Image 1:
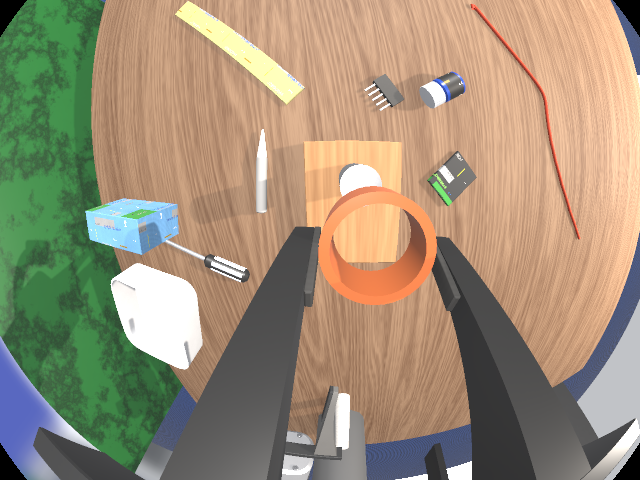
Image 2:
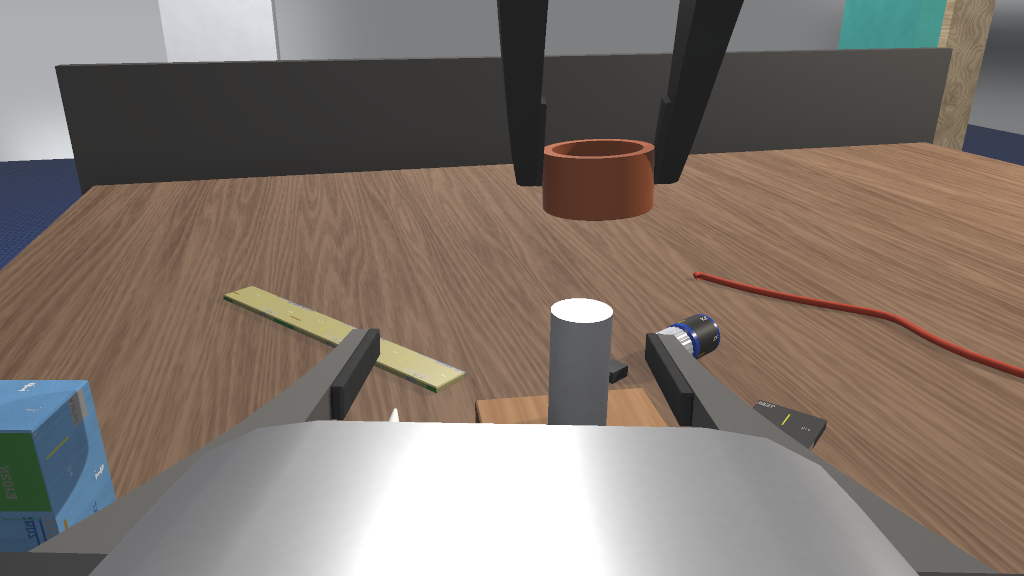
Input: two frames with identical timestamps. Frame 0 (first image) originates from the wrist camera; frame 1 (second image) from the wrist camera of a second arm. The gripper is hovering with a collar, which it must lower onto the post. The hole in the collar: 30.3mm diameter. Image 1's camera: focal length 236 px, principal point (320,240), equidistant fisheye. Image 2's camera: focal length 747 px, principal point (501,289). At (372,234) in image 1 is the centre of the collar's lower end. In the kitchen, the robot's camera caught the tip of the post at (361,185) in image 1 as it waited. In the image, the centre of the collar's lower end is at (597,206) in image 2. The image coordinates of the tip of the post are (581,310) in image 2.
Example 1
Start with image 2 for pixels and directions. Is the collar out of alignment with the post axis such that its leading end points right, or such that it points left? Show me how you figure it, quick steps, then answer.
Leading end at (597,206)
10 mm back along its center line: (597,177)
If it were straight, that would be at (599,177)
The difference has a component of 1.5 px left
At about 3.01 px/mm, that's 1.5 / 3.01 = 0.5 mm
Its rear end leans asin(0.5 / 10) = 3° that way, so its leading end points right
So: right
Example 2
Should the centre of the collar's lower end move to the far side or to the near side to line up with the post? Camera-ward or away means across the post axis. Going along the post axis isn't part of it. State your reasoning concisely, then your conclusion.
Leading end at (597,206), post at (581,310)
Gap along the axis ≈ 44.1 mm
Pushed straight on, it lands at (591,324)
Its miss has a component of 14.3 px to the near side
Scale that way ≈ 1.08 px/mm
Offset = 14.3 / 1.08 = 13.2 mm
So: far side
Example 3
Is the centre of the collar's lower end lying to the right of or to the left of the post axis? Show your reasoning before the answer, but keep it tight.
Leading end at (597,206), post at (581,310)
Gap along the axis ≈ 44.1 mm
Pushed straight on, it lands at (591,324)
Its miss has a component of 10.6 px right
Scale that way ≈ 2.72 px/mm
Offset = 10.6 / 2.72 = 3.9 mm
So: right
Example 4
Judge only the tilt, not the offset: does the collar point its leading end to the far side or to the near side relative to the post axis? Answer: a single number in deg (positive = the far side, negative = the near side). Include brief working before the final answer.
If it were straight, the collar would be seen about 75° from end-on
It's seen about 76° from end-on
Its rear end leans 76 - 75 = 1° to the far side, so its leading end points to the near side
So: -1
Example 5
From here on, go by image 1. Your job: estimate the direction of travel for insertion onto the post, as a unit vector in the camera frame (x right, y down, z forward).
[0.07, -0.33, 0.94]
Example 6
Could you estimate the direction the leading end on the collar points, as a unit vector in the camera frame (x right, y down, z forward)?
[0.11, -0.30, 0.95]
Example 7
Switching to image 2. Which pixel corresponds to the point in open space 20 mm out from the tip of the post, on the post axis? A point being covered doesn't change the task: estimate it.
(583,260)
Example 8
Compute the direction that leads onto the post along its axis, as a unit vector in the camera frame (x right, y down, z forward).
[0.00, 0.93, 0.37]
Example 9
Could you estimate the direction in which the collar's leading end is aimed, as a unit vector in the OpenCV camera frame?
[0.05, 0.94, 0.34]
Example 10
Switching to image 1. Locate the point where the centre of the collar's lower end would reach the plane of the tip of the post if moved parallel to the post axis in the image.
(361,210)
